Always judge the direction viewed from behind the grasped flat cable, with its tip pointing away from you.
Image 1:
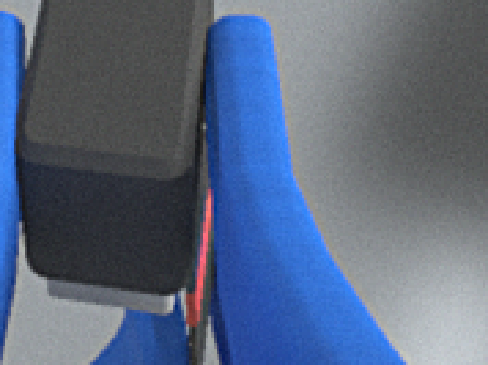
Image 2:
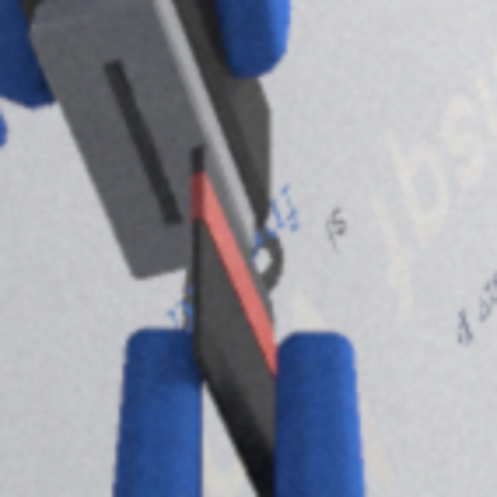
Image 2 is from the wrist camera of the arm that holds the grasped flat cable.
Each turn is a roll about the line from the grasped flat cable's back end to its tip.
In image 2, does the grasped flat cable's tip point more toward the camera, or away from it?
Away
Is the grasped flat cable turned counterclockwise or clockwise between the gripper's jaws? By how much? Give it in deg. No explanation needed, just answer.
Counterclockwise, 20.0 deg
